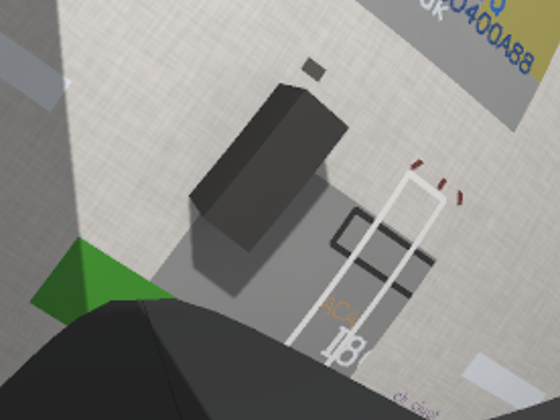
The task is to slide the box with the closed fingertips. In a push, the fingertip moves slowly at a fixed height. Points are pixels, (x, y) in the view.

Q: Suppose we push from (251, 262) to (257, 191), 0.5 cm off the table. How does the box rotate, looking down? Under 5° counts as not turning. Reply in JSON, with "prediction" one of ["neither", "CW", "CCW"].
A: {"prediction": "CW"}
